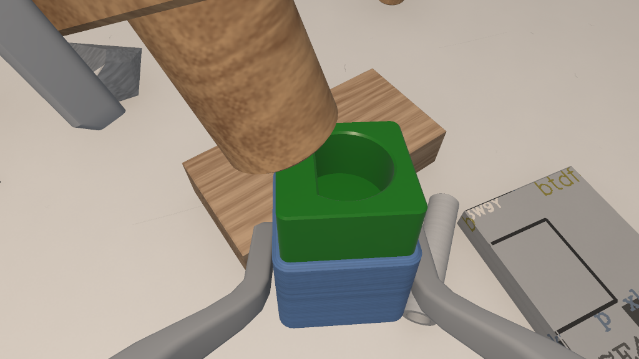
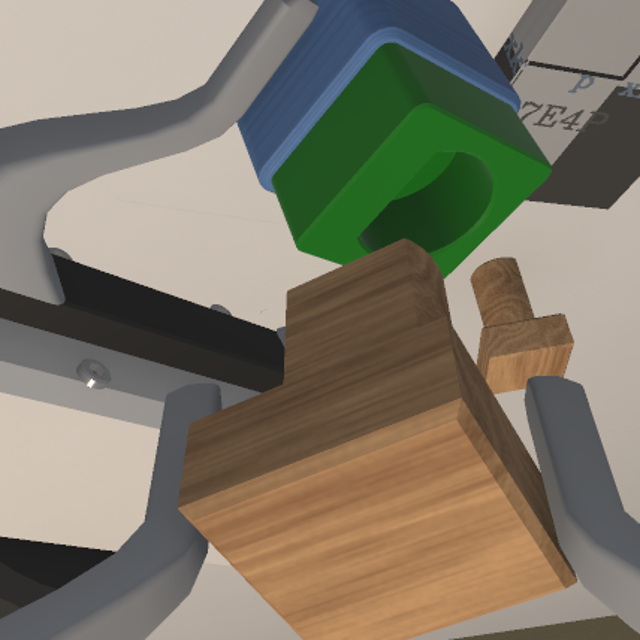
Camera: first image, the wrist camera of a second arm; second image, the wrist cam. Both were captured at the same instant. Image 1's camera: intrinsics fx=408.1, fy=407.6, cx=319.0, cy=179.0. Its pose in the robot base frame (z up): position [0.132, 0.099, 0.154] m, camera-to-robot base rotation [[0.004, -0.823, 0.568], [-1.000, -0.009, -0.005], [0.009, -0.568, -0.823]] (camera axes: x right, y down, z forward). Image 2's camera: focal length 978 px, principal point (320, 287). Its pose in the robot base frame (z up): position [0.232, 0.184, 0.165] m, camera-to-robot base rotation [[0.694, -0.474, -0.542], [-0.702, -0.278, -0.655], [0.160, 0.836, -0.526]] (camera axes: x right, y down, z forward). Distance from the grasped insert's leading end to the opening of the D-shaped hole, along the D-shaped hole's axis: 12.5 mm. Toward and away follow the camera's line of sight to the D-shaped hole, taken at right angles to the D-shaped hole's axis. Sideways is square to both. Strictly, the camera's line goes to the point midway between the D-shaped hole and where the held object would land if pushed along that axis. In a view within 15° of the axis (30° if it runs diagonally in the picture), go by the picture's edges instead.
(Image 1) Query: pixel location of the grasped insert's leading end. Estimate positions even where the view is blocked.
(283, 133)
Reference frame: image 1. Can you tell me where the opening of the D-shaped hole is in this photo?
(344, 162)
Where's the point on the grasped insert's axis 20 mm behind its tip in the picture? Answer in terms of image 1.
(216, 12)
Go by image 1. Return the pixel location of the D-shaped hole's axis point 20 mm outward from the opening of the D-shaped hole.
(351, 66)
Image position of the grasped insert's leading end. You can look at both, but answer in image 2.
(365, 292)
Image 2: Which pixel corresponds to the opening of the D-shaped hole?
(426, 209)
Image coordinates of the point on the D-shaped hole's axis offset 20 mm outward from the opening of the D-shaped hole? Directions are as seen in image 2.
(488, 326)
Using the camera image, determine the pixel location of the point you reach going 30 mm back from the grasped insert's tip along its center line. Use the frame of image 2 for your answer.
(380, 486)
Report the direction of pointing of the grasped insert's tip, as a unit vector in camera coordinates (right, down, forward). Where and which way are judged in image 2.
[-0.01, -0.59, 0.80]
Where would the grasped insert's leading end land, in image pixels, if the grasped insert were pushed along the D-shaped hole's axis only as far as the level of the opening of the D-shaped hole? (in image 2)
(333, 219)
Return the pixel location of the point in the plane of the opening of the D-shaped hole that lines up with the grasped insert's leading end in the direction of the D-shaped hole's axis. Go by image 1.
(286, 189)
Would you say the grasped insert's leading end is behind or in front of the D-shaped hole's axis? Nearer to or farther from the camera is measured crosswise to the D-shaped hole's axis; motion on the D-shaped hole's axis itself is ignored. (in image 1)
in front
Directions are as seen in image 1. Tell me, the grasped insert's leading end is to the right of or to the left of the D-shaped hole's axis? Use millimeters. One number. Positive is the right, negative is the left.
-10.5
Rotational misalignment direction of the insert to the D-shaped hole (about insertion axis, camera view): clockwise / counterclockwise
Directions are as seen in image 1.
clockwise
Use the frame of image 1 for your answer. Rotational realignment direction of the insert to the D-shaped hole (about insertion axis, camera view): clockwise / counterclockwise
counterclockwise
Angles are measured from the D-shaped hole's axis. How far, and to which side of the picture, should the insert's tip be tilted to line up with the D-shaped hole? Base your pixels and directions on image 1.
21° to the left
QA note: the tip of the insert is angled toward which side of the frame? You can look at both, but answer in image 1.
Right
